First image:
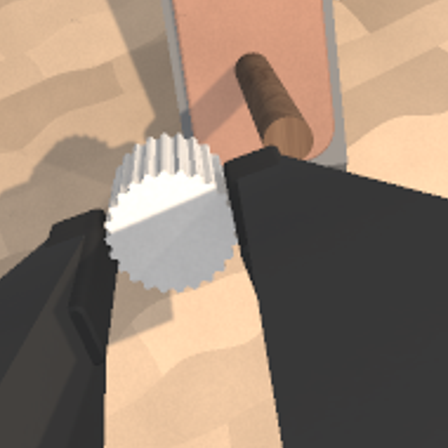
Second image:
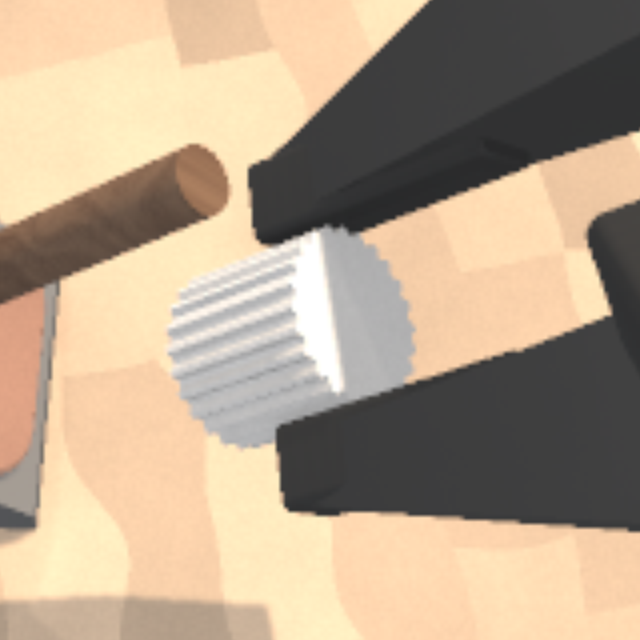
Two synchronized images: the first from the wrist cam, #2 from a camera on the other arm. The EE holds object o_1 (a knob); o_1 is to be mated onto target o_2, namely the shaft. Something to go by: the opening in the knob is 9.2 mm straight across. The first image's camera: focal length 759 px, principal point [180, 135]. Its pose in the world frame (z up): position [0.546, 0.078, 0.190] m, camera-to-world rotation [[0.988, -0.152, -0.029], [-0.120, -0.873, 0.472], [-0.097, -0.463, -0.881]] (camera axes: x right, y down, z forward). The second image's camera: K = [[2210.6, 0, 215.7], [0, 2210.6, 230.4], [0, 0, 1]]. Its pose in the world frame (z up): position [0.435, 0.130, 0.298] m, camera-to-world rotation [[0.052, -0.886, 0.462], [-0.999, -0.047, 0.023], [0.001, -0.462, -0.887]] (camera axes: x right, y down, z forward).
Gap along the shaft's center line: 0.9 mm
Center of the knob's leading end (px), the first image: [171, 188]
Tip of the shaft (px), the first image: [288, 141]
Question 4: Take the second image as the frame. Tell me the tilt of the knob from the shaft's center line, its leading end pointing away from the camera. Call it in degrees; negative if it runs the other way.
0
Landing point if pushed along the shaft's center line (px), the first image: [171, 187]
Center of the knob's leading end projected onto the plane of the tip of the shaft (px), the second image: [224, 363]
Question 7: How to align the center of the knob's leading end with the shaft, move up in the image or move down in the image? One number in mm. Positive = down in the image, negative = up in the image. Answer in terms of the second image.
-20.8
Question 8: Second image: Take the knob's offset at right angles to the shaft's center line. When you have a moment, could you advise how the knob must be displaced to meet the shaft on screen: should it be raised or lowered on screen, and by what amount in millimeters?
Raised, 20.8 mm
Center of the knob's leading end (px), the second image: [230, 361]
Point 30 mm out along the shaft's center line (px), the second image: [397, 95]
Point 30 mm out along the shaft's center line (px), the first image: [321, 206]
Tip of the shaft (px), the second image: [203, 179]
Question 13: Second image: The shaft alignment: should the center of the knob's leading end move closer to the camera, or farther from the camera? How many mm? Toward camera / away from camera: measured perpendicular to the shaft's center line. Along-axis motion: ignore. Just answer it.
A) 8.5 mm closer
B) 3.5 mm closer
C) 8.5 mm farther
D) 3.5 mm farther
C
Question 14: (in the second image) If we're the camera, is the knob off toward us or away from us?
toward us
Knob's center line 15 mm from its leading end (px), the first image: [171, 222]
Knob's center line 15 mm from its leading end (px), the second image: [327, 326]
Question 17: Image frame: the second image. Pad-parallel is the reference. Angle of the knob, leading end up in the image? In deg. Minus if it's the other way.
0
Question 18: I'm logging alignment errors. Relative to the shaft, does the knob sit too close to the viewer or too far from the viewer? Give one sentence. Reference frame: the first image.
It sits too far from the viewer.
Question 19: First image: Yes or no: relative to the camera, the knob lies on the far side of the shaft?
Yes
